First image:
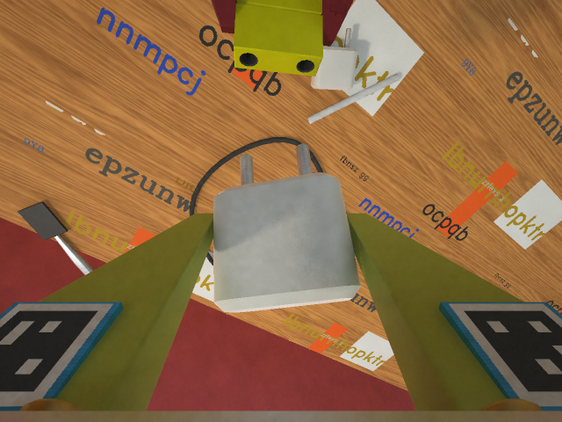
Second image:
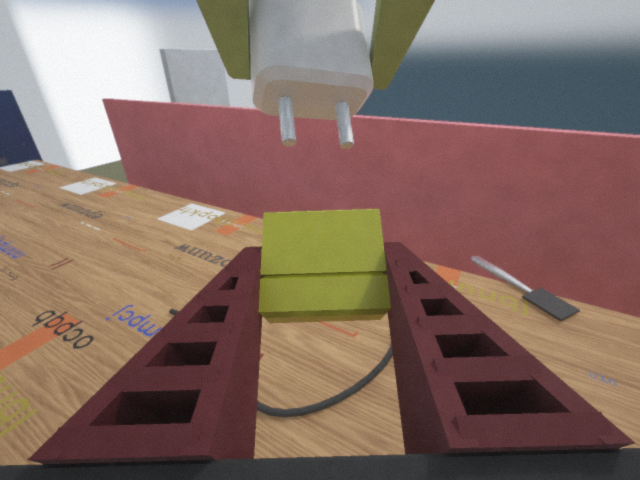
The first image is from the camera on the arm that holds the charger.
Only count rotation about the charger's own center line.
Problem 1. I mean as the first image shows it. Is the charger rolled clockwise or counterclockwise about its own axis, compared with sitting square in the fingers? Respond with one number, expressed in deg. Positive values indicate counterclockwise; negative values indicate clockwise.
10
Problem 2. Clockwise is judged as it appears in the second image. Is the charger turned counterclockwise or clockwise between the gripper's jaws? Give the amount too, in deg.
Clockwise, 10 degrees
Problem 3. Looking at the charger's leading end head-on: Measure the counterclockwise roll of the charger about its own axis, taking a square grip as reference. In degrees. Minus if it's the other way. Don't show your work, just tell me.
-10
